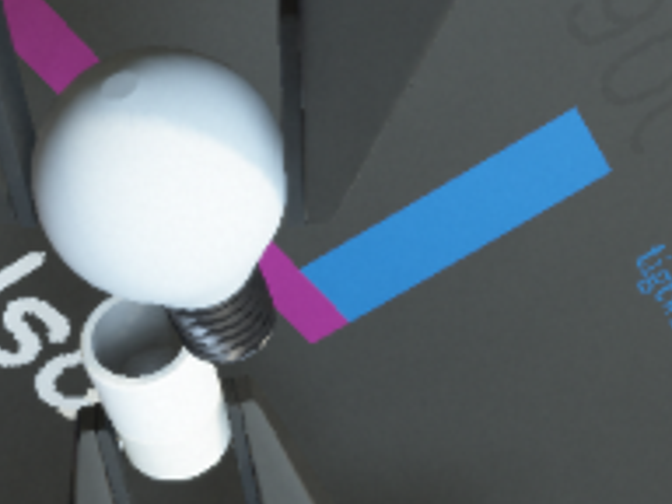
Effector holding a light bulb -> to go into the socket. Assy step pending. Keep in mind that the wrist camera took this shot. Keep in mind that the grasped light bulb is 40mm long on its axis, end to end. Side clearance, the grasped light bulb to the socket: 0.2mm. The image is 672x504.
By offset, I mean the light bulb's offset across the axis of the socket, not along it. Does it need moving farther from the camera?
Yes.
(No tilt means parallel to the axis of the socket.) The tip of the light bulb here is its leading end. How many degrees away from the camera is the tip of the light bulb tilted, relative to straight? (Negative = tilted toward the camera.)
-3°
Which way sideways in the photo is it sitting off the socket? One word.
right
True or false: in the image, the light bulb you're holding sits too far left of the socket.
False
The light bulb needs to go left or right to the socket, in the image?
Left
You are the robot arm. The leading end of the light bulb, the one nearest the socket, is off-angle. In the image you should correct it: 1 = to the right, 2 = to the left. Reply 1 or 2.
2
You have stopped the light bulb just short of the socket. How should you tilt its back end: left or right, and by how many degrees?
Right, 6°
